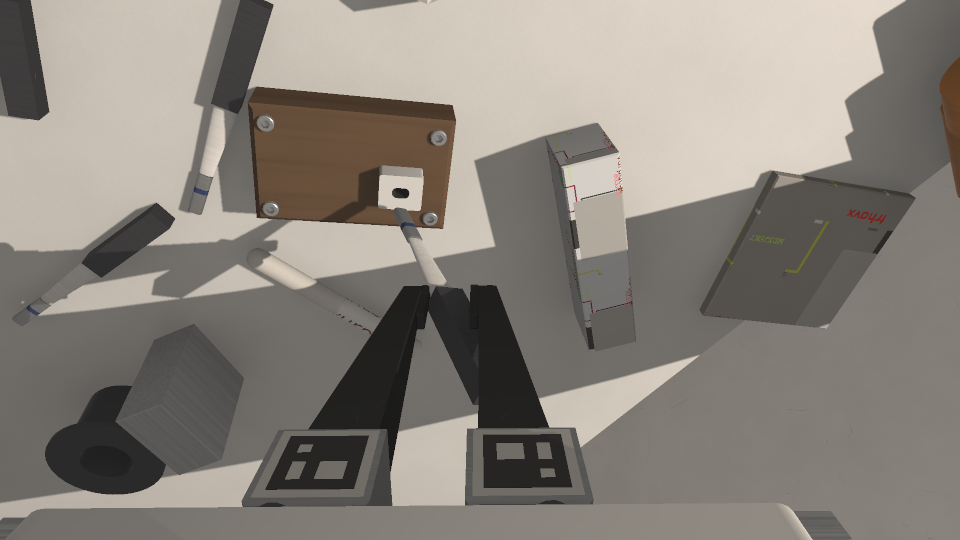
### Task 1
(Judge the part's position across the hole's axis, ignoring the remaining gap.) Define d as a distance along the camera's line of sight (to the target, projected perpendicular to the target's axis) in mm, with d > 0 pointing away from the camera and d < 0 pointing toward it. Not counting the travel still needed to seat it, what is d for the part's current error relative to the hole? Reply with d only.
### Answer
3.0
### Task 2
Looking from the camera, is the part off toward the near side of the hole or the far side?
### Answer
Far side
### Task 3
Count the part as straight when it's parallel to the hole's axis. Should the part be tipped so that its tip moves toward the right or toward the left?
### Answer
Its tip should move toward the right.
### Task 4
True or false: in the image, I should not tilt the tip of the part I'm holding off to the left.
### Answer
True
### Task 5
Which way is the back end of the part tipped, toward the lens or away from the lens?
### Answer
Away from the lens
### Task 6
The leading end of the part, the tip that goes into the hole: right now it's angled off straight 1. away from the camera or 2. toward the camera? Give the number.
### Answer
2
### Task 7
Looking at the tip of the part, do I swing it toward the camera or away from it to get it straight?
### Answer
Away
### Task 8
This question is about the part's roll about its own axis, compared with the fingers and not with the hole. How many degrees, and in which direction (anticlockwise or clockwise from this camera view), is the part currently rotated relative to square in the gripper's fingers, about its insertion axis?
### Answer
26°, clockwise
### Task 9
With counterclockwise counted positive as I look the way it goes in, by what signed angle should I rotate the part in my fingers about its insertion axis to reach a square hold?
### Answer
26°
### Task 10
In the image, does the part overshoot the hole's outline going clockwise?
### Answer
Yes.
